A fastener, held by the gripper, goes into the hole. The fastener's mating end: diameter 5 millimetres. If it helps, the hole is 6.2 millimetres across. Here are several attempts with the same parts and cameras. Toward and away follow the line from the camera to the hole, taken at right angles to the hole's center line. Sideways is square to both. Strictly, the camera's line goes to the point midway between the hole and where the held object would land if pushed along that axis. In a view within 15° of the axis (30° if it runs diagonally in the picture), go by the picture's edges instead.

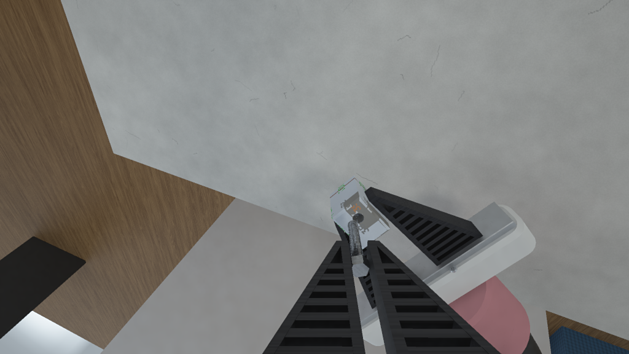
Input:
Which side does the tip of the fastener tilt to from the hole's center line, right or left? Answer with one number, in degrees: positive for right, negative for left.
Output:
1.3

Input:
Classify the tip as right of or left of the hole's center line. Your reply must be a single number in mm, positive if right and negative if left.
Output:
-3.4
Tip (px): (352, 224)
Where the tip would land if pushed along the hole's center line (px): (349, 205)
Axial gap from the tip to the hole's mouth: 19.4 mm

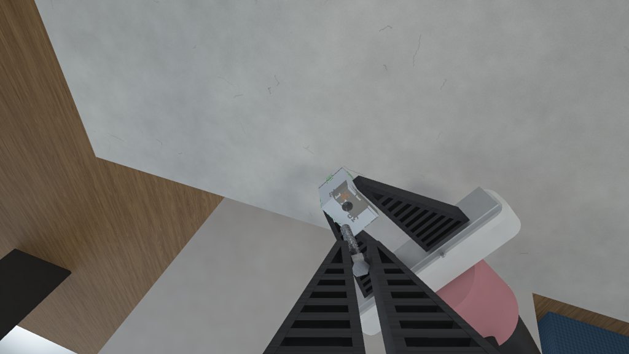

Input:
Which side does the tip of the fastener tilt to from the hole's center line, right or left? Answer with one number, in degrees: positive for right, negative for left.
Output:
-4.1

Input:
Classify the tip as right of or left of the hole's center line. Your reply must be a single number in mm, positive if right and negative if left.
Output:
-3.9
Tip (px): (345, 228)
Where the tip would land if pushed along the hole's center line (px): (340, 206)
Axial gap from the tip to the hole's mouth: 22.7 mm

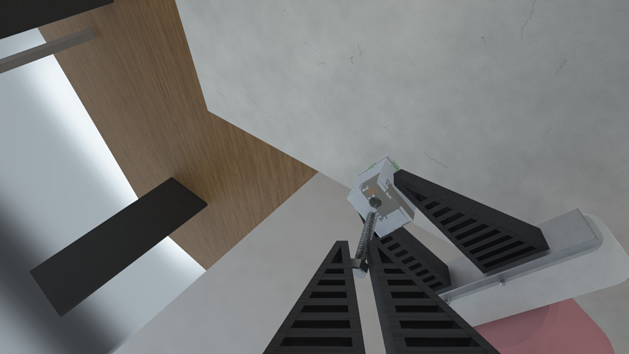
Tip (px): (372, 214)
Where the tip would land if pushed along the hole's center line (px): (374, 209)
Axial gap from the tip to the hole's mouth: 4.7 mm

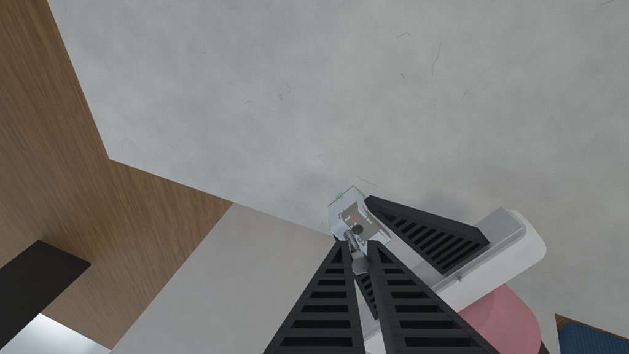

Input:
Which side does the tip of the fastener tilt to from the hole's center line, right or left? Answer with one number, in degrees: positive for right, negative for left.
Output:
-5.3

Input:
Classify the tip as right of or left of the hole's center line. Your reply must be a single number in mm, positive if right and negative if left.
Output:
-4.8
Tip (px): (348, 234)
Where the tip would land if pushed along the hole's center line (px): (347, 225)
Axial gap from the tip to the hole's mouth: 8.1 mm

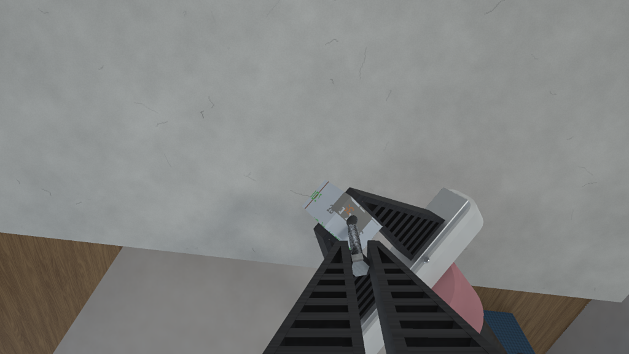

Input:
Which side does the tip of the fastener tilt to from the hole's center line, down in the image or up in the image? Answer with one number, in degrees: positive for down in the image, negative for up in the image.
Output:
-19.5

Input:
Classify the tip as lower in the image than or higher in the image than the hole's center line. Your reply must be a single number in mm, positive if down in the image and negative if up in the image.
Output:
2.5
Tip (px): (352, 228)
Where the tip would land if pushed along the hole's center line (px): (351, 227)
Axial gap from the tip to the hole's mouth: 1.4 mm

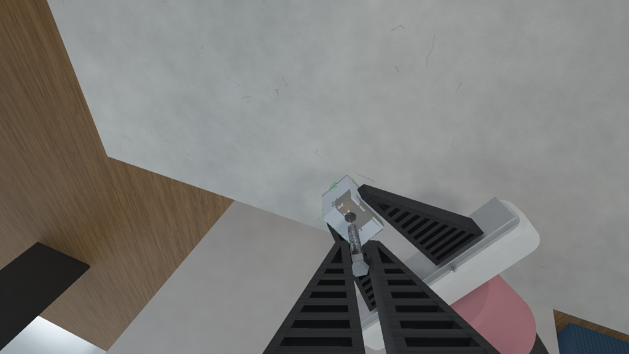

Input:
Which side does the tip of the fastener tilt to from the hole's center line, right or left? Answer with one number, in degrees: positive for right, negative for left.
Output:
0.0

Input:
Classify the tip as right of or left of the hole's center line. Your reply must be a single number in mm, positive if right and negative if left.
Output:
0.0
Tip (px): (352, 228)
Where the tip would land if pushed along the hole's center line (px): (350, 217)
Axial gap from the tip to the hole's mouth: 10.6 mm
